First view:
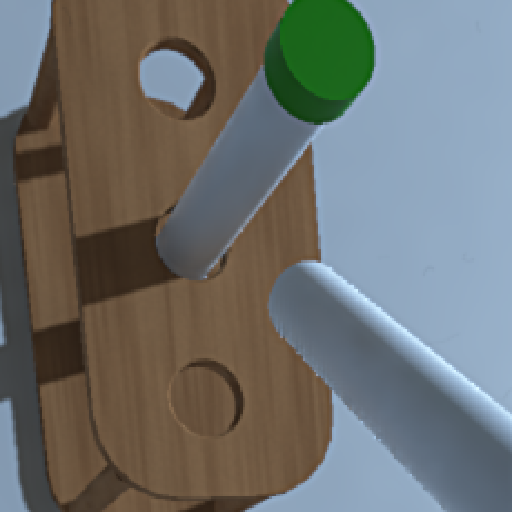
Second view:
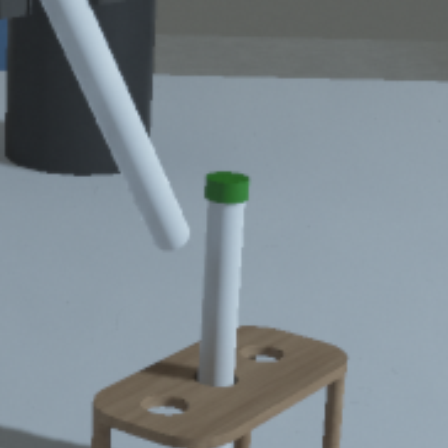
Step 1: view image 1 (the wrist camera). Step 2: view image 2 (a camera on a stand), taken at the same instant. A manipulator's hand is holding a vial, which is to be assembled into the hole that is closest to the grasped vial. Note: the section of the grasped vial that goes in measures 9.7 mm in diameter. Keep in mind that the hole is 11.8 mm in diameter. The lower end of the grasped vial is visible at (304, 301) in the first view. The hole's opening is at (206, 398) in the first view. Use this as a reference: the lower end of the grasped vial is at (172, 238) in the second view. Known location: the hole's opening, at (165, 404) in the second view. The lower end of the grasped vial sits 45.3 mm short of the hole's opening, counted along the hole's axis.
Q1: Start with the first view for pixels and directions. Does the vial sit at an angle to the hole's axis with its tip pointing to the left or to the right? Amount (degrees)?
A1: Right, 1 deg
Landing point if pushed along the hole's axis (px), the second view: (164, 403)
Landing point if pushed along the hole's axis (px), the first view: (202, 396)
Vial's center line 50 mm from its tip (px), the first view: (459, 445)
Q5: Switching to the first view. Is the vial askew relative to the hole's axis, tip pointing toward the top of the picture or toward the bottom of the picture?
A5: Up
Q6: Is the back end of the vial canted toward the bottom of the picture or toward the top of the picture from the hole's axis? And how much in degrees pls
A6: Down, 32 deg
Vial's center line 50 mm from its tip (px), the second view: (105, 91)
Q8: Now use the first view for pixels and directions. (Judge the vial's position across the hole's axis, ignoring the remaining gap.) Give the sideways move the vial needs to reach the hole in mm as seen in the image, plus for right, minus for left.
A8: +0.6 mm
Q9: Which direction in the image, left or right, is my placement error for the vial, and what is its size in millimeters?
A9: Left, 0.6 mm
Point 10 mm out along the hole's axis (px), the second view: (167, 369)
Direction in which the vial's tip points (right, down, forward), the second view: [0.35, 0.73, 0.59]
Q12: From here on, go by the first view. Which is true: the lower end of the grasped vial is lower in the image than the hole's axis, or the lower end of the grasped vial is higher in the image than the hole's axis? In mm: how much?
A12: Higher, 0.3 mm
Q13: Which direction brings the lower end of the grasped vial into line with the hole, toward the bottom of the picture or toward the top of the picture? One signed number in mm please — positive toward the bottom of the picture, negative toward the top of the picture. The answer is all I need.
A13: +0.3
